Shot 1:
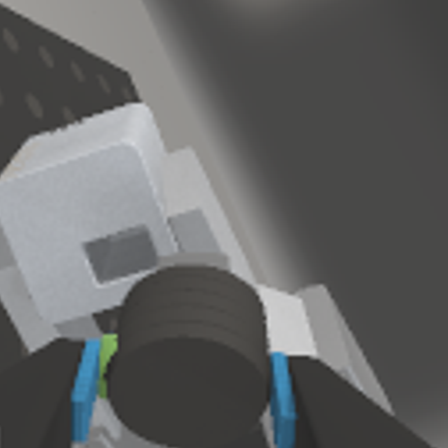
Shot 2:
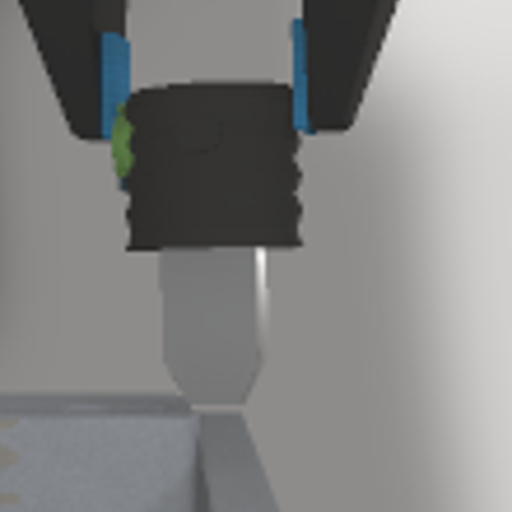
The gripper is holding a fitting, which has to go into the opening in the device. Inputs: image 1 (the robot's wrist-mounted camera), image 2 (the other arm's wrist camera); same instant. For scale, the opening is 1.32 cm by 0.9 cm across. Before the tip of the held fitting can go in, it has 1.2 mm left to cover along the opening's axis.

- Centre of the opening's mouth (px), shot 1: [121, 256]
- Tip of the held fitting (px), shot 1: [196, 263]
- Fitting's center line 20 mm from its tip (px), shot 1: [192, 315]
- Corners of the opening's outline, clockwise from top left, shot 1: [81, 245], [145, 226], [161, 267], [98, 286]
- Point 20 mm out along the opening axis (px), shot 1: [109, 307]
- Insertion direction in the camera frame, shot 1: [0.09, -0.22, 0.97]
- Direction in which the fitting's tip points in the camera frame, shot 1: [0.12, -0.21, 0.97]
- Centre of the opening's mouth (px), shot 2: [115, 408]
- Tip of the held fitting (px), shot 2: [217, 404]
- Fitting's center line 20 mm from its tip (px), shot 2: [213, 254]
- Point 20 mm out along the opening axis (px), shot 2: [115, 263]
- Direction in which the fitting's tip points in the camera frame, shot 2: [0.02, 1.00, -0.05]
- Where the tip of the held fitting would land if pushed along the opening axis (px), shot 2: [217, 413]
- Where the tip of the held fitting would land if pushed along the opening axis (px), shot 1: [196, 260]
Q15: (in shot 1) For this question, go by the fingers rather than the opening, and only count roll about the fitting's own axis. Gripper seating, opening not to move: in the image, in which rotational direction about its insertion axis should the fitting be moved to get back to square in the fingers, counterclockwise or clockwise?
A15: Clockwise
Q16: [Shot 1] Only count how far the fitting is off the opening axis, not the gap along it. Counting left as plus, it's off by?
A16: -14.4 mm
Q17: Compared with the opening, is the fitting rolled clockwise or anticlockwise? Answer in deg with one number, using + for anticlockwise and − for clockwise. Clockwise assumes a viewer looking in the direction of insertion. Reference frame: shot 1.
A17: -15
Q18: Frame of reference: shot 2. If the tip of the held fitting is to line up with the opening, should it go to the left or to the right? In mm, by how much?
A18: 13.8 mm left
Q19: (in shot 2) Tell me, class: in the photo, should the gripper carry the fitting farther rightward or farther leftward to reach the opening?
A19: It should carry it farther leftward.
